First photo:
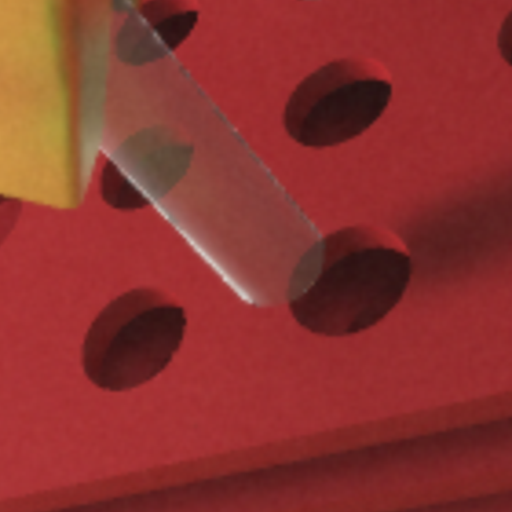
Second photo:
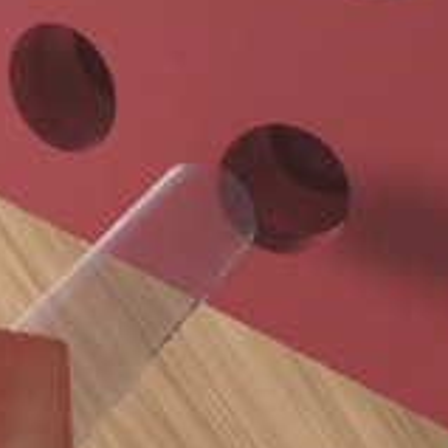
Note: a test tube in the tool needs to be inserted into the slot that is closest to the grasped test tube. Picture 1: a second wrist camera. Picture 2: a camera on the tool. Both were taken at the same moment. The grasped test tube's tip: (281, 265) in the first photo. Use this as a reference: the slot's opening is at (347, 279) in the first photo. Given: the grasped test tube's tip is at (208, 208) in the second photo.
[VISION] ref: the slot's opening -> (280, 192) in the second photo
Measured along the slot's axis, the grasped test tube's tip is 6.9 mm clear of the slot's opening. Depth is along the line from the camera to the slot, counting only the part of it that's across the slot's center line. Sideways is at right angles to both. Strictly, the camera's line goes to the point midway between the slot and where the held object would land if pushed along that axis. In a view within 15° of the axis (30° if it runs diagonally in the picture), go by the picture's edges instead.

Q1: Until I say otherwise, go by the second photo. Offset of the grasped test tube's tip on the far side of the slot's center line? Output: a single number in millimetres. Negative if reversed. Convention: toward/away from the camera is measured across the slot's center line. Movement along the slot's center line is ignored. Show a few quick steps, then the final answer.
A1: The second photo: tip at (208, 208), slot at (280, 192)
The first photo: tip at (281, 265), slot at (347, 279)
Let g be the gap along the axis, d the offset away from the second photo's camera, and s the offset to the right in the second photo
s ≈ -4.6 mm
In the second photo it looks 5.9 mm out along the axis: 0.56 g + 0.83 d + 0.03 s = 5.9
In the first photo it looks 5.7 mm out along the axis: 0.67 g - 0.52 d - 0.54 s = 5.7
Solving: g = 6.9 mm, d = 2.6 mm
So: 2.6
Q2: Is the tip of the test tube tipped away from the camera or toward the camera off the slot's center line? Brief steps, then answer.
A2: If it were straight, the test tube would be seen about 38° from end-on
It's seen about 41° from end-on
Its tail end leans 41 - 38 = 3° away from the camera, so its tip points toward the camera
So: Toward
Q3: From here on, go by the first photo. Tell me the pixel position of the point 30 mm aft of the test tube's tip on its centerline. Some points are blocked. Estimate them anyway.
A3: (149, 116)
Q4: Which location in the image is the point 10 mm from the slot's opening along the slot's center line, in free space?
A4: (311, 231)
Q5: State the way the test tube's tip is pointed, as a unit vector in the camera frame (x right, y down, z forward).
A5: [0.56, 0.57, 0.60]
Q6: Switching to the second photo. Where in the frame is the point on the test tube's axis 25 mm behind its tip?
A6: (83, 345)
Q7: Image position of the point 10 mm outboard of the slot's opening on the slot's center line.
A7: (242, 237)
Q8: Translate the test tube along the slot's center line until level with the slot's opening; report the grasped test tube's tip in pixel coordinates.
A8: (235, 180)
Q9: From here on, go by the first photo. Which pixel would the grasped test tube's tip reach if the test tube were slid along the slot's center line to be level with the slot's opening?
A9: (306, 297)
